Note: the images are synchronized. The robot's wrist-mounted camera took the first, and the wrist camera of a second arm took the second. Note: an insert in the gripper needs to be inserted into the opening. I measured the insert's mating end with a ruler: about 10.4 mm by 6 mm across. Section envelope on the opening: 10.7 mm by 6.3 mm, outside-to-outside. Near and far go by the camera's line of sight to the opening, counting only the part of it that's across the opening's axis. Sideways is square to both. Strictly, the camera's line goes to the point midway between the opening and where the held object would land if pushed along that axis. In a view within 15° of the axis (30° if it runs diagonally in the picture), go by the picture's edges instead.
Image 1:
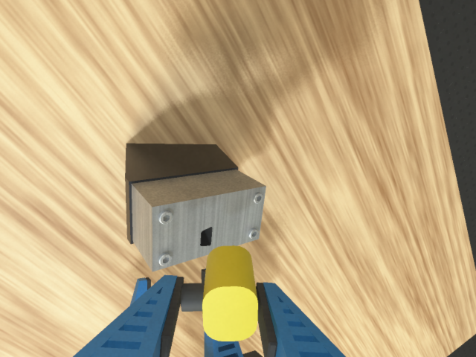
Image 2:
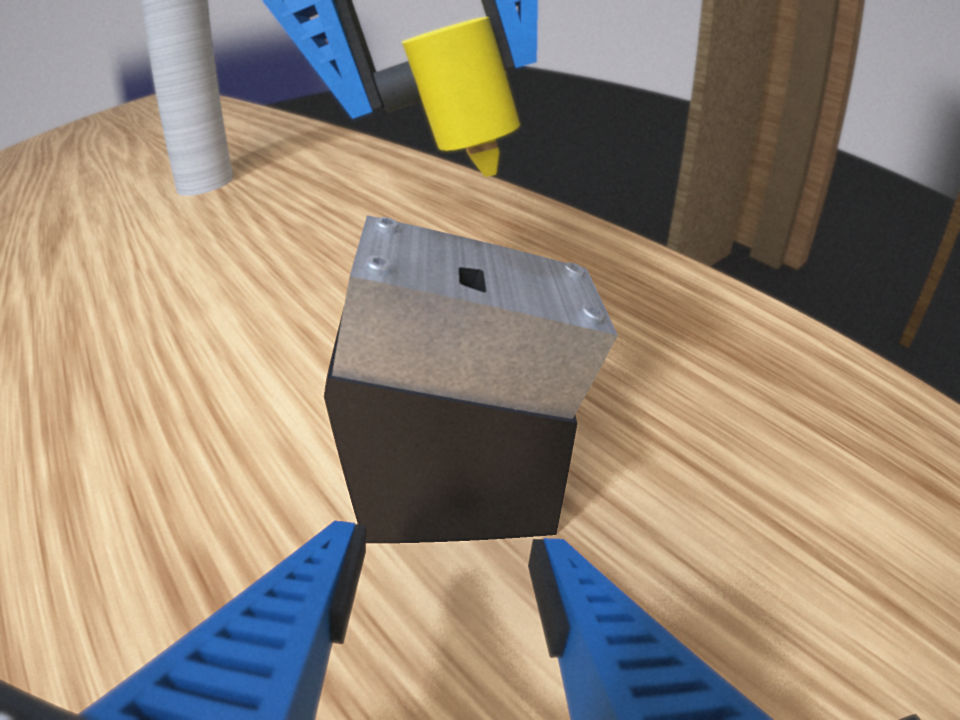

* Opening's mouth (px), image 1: [206, 237]
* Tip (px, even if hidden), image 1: [229, 255]
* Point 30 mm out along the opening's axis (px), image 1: [242, 272]
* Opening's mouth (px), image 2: [472, 278]
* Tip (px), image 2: [489, 173]
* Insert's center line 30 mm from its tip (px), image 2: [447, 42]
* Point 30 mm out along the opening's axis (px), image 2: [513, 156]
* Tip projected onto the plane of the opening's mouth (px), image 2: [459, 264]
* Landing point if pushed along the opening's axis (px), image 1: [201, 229]
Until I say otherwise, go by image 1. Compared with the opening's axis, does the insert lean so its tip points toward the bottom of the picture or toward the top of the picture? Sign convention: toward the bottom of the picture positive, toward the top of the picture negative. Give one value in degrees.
-24
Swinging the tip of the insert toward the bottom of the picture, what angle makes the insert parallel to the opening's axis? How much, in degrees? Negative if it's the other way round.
24
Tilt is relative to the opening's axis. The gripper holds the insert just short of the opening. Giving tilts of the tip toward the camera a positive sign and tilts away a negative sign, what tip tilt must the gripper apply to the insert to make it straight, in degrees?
+24°
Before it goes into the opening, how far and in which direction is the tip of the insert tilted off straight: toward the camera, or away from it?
24° away from the camera
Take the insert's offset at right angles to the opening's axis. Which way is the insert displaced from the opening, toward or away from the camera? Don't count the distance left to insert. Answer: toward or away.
toward
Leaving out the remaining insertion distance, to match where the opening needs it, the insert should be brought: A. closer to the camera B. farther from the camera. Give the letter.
B
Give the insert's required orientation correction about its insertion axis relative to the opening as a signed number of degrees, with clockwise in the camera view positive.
5°
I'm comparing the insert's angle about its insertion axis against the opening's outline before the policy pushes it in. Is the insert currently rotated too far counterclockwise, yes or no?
Yes.
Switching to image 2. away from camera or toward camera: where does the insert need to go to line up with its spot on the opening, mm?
toward camera, 5 mm
